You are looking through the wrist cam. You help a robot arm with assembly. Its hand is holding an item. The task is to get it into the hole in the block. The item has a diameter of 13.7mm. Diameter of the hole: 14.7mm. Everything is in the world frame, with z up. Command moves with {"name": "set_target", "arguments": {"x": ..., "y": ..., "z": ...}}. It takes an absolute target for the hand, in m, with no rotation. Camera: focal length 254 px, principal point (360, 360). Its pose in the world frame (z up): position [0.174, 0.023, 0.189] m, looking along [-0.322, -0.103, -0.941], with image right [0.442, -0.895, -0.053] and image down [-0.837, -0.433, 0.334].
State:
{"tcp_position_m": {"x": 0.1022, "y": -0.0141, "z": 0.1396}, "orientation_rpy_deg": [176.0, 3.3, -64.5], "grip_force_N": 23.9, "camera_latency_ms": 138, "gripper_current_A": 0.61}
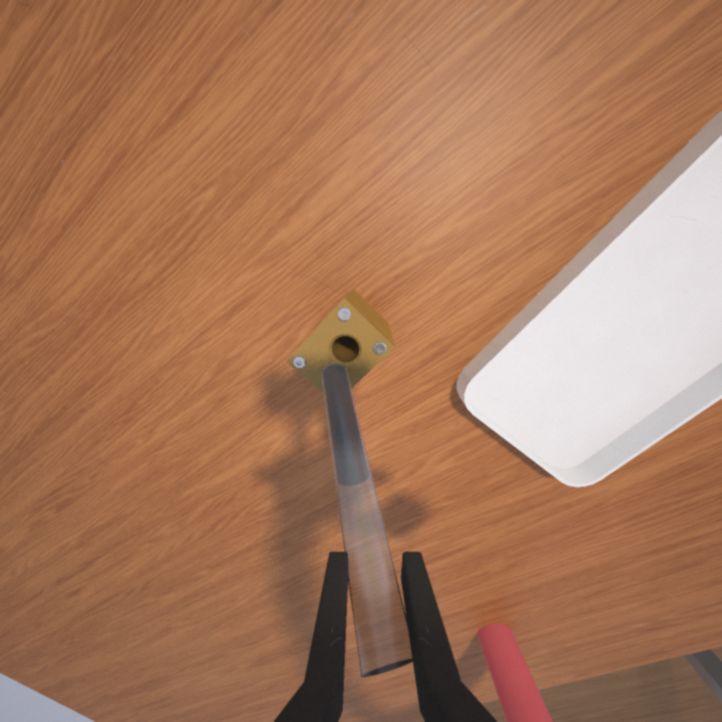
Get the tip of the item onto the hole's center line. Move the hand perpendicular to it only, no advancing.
{"name": "set_target", "arguments": {"x": 0.1142, "y": -0.0147, "z": 0.1396}}

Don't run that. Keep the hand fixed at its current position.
{"name": "set_target", "arguments": {"x": 0.1022, "y": -0.0141, "z": 0.1396}}

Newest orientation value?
[176.0, 3.3, -64.5]
